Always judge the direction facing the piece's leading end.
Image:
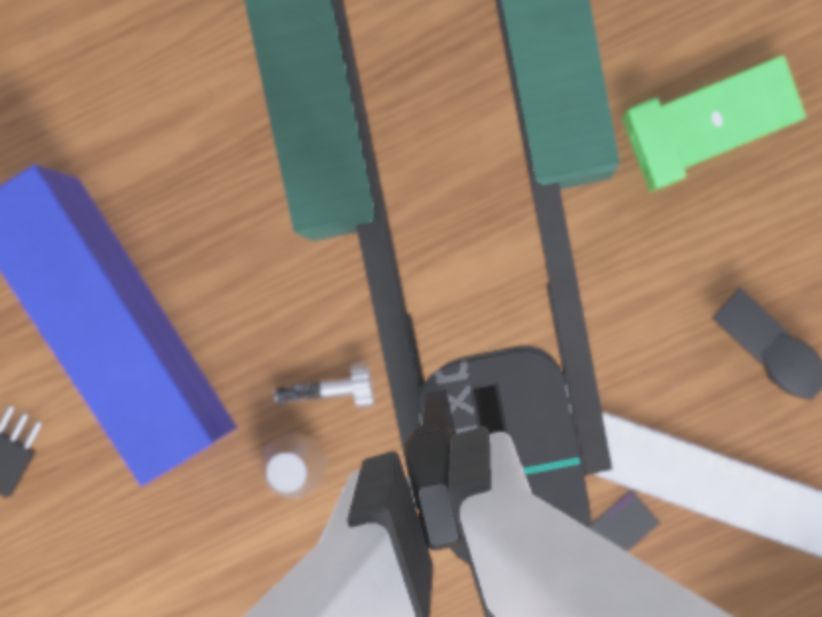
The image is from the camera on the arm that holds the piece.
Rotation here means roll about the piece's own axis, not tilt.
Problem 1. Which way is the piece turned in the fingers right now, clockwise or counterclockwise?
counterclockwise
